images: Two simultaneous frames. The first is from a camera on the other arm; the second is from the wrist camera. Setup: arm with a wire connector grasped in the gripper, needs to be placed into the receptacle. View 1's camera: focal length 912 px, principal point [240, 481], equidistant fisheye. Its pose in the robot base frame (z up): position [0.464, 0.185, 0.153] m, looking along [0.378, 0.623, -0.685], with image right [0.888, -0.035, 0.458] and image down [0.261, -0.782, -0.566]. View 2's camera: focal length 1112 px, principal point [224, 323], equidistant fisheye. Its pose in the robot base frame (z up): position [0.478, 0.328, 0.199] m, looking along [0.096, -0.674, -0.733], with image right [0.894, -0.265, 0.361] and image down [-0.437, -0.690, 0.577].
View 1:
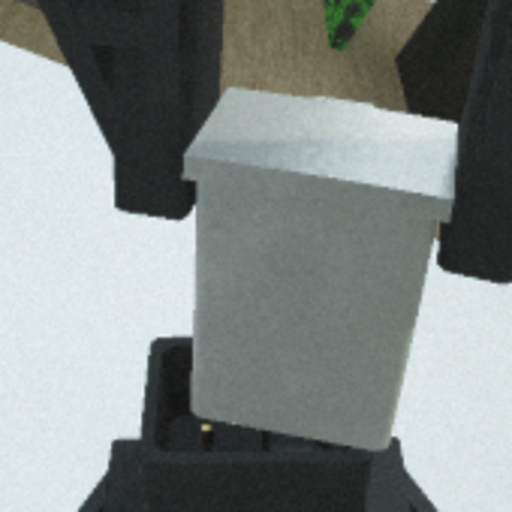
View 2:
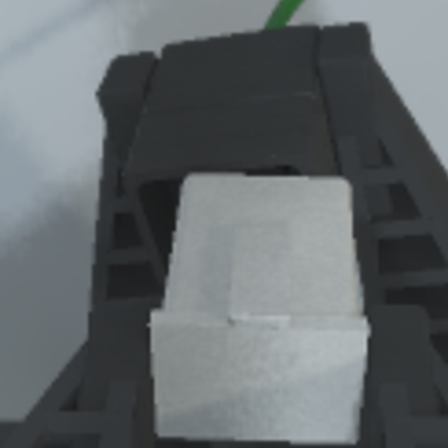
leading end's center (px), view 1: [300, 387]
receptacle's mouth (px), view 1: [255, 394]
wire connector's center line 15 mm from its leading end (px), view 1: [316, 257]
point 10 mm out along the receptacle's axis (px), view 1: [254, 317]
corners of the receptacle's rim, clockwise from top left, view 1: [162, 345], [346, 343], [359, 450], [152, 452]
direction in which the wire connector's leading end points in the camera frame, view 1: [-0.05, 0.69, 0.72]
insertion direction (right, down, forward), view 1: [0.02, 0.64, 0.77]
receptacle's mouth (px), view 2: [229, 223]
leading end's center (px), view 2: [265, 227]
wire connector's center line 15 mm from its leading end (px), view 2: [261, 309]
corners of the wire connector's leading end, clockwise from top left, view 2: [182, 172], [350, 177], [343, 279], [186, 274]
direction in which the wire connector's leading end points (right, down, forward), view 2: [0.06, -0.64, 0.76]
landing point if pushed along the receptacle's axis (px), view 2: [266, 221]
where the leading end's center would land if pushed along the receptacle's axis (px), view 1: [299, 395]

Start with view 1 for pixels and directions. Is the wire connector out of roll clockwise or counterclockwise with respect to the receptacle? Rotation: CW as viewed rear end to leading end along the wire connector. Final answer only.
clockwise

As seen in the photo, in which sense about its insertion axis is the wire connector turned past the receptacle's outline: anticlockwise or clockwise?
clockwise

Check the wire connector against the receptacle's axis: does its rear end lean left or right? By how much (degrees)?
4 degrees right

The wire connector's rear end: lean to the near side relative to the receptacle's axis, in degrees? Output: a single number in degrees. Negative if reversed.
-4

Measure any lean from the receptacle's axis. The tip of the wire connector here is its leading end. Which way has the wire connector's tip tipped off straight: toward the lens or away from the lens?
Toward the lens, by 4°.

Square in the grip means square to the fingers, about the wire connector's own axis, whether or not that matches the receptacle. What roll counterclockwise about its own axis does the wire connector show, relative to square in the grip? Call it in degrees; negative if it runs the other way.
0

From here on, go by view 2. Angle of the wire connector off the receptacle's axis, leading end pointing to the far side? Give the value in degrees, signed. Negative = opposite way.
5
